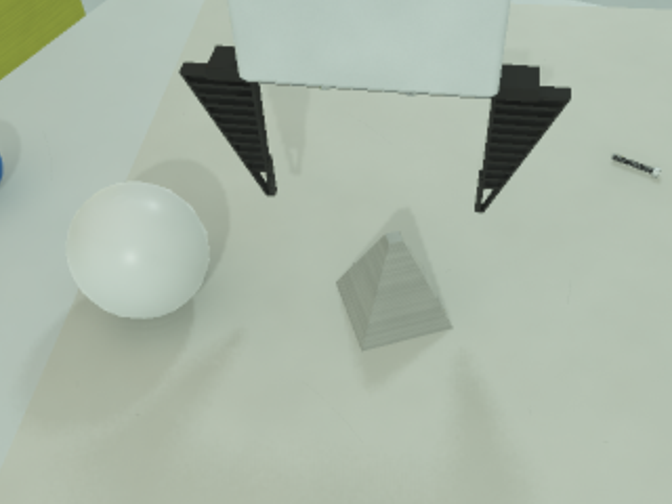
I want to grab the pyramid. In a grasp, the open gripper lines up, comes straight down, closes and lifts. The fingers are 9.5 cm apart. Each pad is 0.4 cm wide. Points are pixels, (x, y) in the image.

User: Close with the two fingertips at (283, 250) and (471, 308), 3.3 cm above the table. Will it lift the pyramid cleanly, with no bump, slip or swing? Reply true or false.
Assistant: false
